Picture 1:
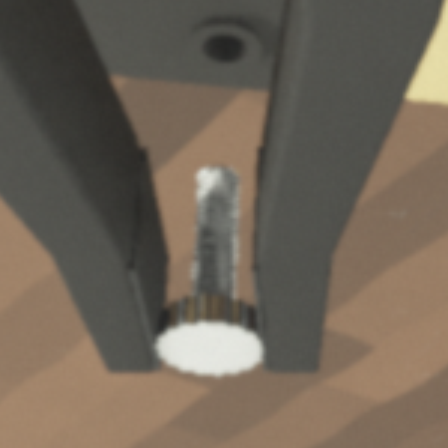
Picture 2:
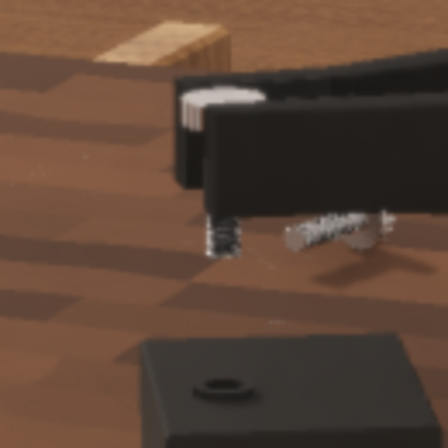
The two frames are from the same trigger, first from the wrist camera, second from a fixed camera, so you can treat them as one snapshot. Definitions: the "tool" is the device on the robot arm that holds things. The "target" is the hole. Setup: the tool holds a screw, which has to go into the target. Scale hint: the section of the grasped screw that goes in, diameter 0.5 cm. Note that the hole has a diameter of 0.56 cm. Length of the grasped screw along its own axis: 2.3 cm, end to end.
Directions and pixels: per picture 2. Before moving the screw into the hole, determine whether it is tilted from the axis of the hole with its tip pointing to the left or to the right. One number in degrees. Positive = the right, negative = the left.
0
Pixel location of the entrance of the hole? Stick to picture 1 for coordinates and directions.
(225, 48)
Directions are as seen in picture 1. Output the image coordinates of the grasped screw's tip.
(219, 176)
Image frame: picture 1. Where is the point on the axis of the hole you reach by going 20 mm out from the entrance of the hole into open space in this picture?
(217, 181)
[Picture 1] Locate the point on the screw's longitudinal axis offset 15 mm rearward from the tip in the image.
(213, 286)
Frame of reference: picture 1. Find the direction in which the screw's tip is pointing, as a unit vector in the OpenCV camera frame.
[-0.01, -0.86, 0.50]
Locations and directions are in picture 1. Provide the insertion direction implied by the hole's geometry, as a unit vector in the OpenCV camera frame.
[0.00, -0.87, 0.50]
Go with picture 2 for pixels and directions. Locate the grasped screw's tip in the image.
(223, 254)
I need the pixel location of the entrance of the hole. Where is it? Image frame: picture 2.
(223, 384)
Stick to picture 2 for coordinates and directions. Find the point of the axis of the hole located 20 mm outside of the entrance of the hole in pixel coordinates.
(223, 250)
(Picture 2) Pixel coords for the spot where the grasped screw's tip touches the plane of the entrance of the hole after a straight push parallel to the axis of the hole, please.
(224, 384)
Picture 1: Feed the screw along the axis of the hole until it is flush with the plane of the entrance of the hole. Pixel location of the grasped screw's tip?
(226, 48)
